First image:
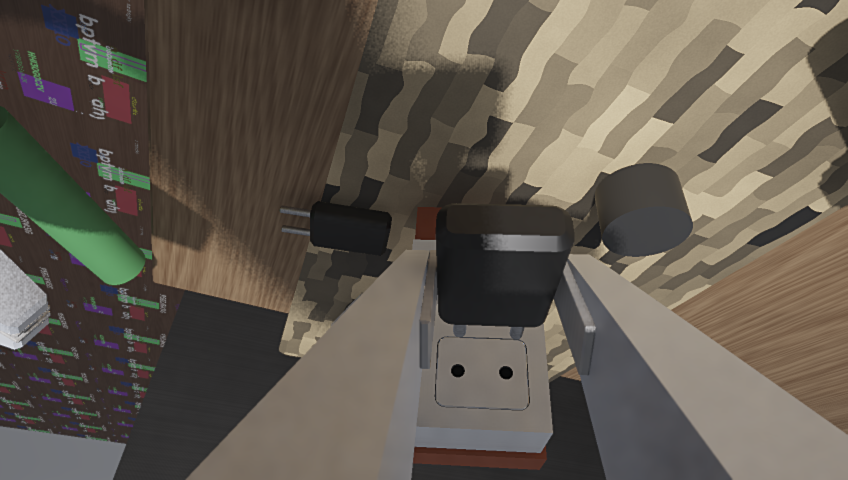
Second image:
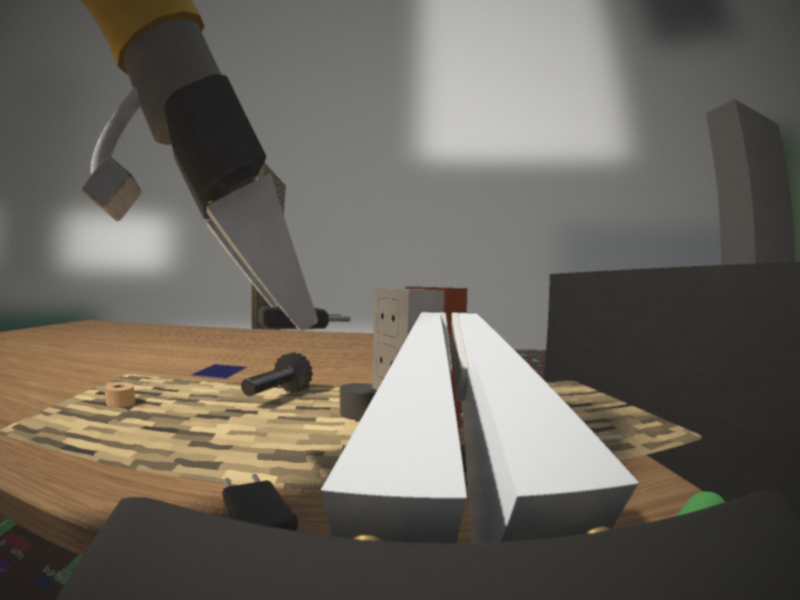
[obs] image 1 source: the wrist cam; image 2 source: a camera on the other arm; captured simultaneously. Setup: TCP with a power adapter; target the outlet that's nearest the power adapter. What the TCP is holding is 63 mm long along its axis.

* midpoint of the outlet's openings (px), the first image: [481, 371]
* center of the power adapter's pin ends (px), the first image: [487, 333]
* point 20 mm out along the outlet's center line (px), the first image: [484, 351]
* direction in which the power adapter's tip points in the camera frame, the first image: [0.03, 0.57, 0.82]
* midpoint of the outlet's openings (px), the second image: [387, 317]
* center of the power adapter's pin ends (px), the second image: [345, 317]
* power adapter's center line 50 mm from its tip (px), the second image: [279, 317]
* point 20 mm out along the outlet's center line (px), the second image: [364, 317]
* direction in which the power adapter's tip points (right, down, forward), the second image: [0.88, 0.01, 0.47]
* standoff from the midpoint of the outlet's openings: 0.0353 m
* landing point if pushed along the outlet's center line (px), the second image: [387, 317]
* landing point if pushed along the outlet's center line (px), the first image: [481, 371]

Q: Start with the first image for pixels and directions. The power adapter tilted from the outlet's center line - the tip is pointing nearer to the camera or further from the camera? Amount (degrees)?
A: 0°

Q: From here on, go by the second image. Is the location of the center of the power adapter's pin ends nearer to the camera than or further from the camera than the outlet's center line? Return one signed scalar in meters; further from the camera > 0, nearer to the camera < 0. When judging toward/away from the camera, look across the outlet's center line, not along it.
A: 0.0000
